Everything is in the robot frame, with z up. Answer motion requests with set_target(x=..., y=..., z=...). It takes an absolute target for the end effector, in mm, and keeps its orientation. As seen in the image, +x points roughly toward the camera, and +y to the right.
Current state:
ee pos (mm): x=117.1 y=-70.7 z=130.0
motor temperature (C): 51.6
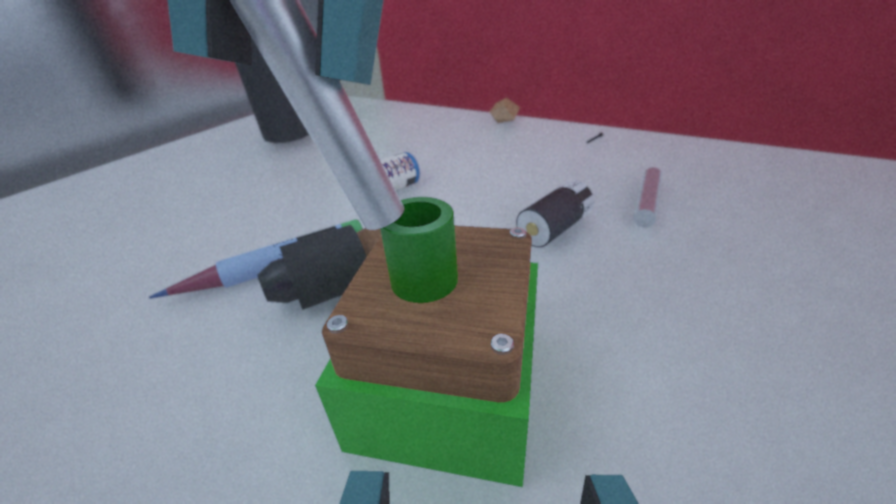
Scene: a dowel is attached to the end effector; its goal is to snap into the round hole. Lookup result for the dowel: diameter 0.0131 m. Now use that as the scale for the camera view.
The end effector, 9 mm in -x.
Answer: set_target(x=108.1, y=-70.7, z=130.0)
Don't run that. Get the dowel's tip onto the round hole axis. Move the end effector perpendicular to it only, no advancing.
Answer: set_target(x=114.0, y=-61.3, z=130.0)
